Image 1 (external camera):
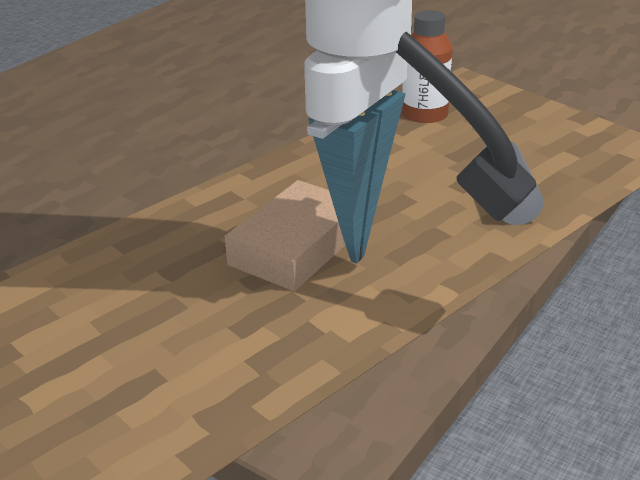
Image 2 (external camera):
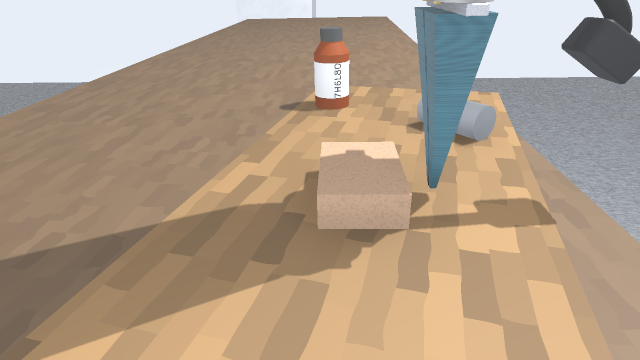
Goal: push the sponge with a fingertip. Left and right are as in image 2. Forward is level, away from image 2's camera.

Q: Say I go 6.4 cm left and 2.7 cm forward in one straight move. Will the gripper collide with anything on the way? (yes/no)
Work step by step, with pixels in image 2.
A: Path of the gripper's tip: (431, 186) to (345, 172)
Height above the table: 0.8 cm to 0.8 cm
After 2.2 cm, a finger hits the sponge at (401, 166).
Answer: yes
